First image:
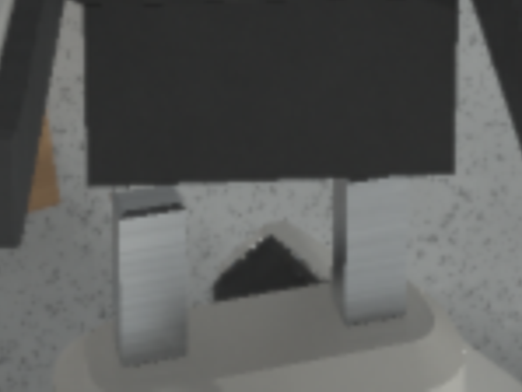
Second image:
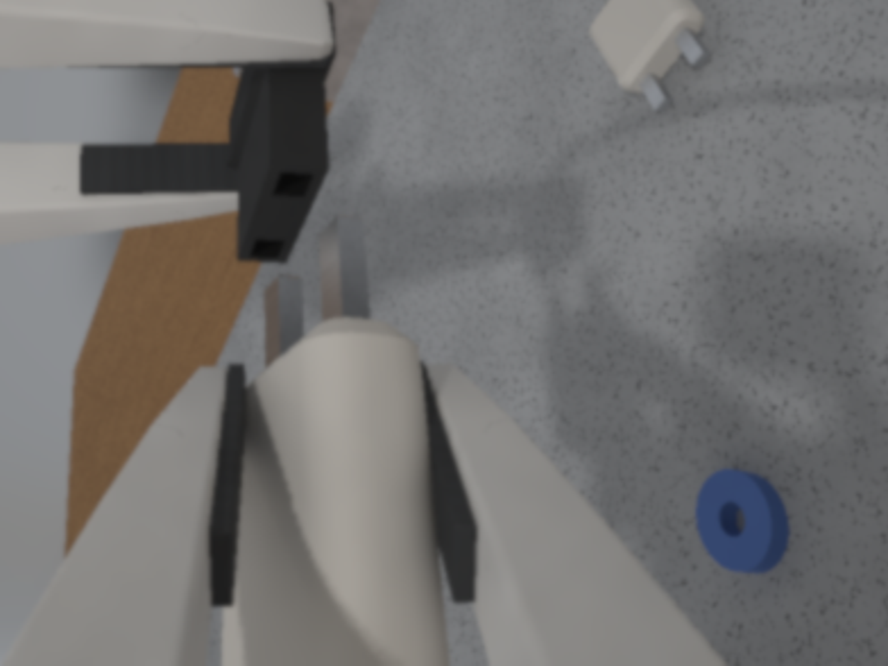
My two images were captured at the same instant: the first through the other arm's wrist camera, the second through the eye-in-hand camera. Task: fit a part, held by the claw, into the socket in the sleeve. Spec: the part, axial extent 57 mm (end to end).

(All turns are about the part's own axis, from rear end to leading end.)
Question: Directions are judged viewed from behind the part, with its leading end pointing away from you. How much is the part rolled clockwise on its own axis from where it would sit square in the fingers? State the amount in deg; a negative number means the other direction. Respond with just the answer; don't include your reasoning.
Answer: 22
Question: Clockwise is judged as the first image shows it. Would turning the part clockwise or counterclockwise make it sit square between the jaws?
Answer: Clockwise
